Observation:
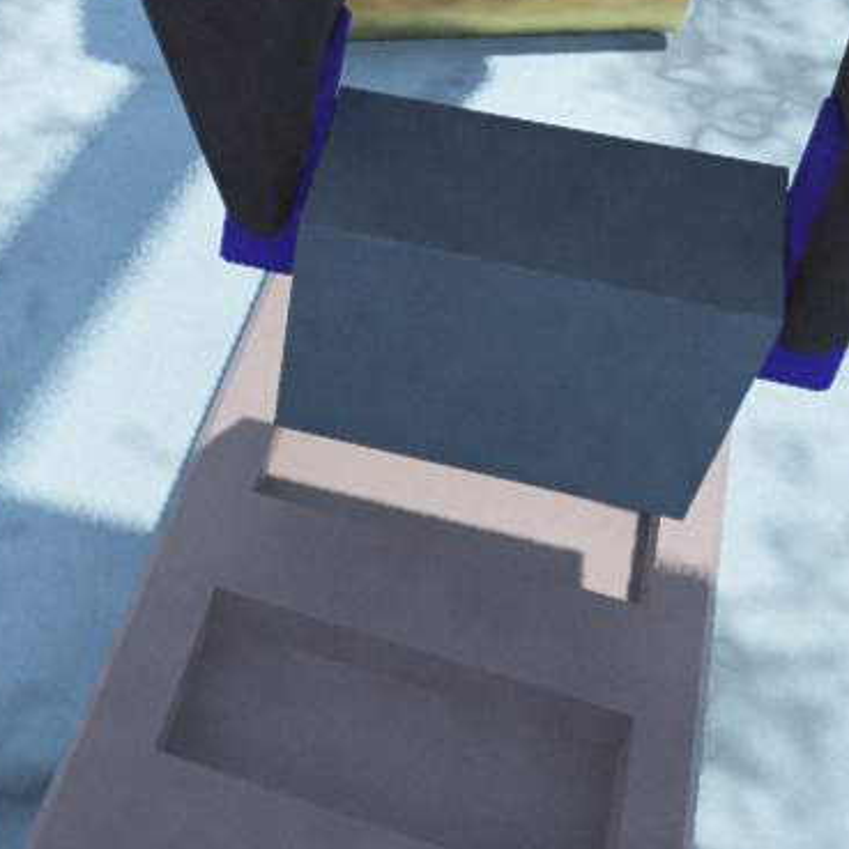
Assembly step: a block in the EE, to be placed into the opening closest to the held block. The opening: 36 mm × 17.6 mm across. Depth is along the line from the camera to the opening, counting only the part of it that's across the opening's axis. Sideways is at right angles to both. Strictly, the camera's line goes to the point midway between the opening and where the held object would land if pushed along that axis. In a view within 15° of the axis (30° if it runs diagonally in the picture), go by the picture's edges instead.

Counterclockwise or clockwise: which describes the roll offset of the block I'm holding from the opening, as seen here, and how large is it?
Counterclockwise, 3°.

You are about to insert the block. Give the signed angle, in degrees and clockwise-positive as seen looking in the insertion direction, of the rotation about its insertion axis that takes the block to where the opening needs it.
+3°

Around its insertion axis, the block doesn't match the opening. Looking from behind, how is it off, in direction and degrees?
Counter-clockwise by 3°

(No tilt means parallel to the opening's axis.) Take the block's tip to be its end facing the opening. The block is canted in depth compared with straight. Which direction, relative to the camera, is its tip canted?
Away from the camera

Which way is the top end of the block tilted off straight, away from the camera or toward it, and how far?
Toward the camera, 8 degrees

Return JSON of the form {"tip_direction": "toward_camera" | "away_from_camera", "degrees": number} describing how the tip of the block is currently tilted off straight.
{"tip_direction": "away_from_camera", "degrees": 8}

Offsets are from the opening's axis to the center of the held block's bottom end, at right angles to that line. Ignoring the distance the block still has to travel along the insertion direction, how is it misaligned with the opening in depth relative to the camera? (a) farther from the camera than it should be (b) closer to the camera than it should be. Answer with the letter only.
b

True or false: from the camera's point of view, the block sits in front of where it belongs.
True

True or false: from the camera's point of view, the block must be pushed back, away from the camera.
True
